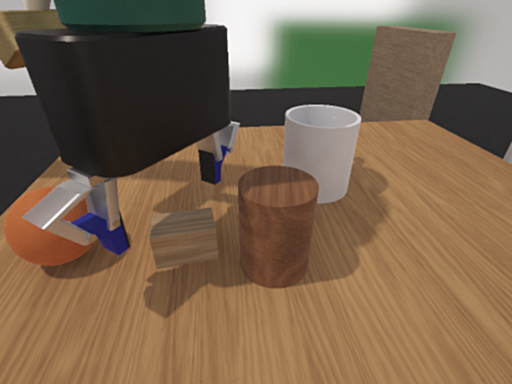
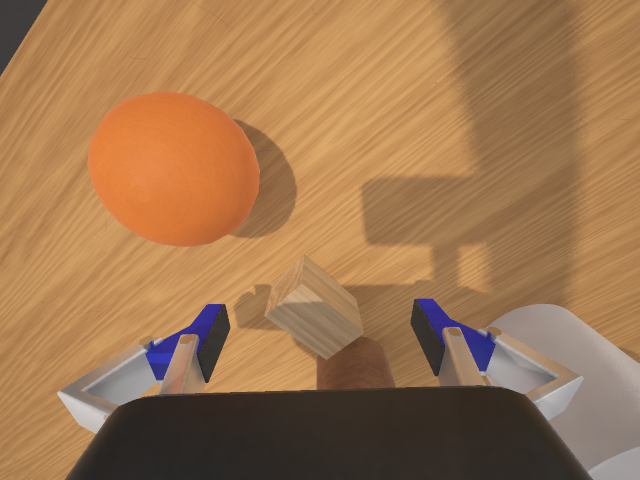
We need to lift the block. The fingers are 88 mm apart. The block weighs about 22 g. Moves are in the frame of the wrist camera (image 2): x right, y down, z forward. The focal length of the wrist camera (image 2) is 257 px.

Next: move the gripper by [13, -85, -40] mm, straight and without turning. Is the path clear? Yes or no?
No
